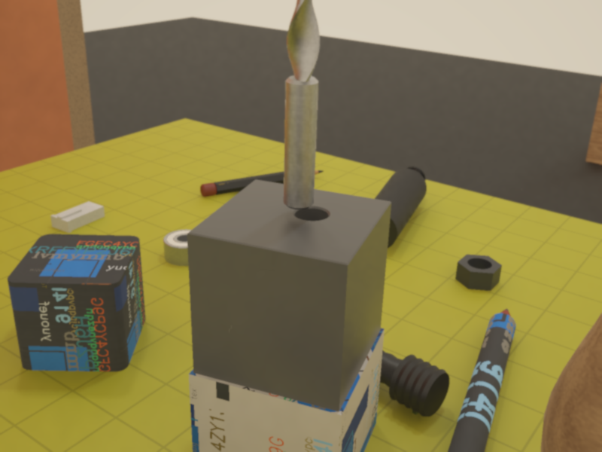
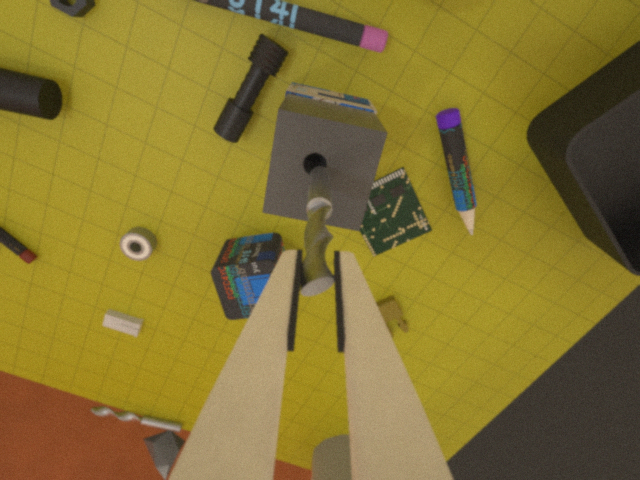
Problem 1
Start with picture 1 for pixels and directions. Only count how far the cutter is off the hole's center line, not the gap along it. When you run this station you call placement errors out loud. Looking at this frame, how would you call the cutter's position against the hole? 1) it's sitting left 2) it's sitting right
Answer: 1

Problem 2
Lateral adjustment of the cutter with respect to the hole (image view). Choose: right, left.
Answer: Right

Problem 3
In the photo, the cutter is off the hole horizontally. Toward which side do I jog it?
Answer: The right side

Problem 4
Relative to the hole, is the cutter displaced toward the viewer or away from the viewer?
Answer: Toward the viewer

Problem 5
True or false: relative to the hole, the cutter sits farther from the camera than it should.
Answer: False

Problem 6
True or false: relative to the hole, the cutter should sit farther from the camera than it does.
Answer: True
